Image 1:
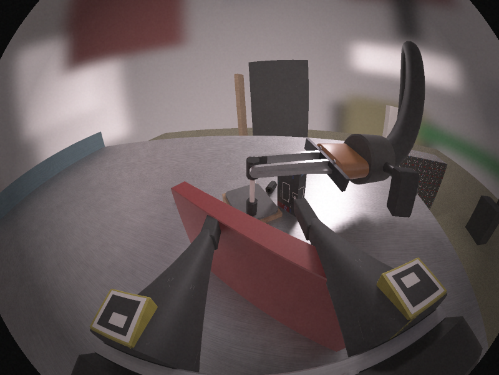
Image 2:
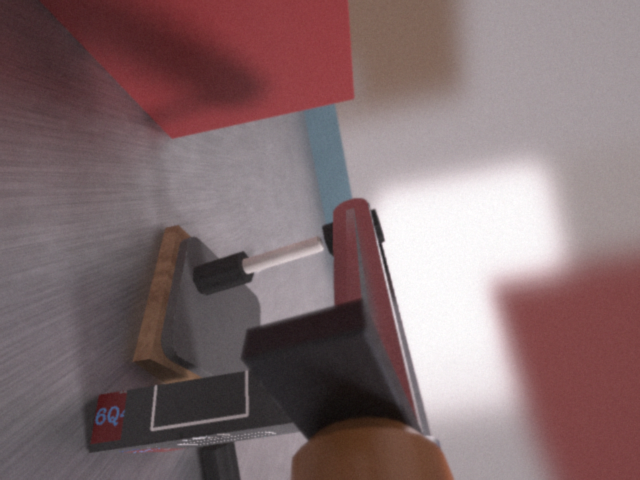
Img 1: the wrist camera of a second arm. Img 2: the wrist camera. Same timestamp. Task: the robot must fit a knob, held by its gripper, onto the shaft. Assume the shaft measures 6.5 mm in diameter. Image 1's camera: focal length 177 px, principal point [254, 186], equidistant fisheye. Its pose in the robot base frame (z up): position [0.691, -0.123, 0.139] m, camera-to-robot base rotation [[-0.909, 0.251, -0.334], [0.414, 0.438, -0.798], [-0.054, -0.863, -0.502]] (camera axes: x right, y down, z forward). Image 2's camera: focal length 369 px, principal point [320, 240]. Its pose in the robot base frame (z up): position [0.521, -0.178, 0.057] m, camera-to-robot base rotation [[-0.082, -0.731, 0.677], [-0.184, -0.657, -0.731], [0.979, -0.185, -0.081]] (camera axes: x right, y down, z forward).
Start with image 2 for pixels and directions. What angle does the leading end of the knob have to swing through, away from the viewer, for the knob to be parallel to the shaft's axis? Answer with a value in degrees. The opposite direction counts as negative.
0
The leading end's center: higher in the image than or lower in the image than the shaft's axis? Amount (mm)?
0 mm
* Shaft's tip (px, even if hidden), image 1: [252, 178]
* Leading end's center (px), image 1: [252, 176]
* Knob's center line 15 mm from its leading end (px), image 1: [252, 165]
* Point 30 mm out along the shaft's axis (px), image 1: [253, 155]
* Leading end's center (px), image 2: [328, 240]
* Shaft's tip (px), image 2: [321, 242]
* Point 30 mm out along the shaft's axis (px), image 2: [392, 220]
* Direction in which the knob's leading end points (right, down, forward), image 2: [-0.93, 0.29, 0.21]
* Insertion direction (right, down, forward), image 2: [-0.93, 0.29, 0.21]
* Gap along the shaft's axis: 3 mm
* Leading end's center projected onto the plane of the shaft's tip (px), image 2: [321, 242]
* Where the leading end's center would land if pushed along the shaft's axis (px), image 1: [252, 178]
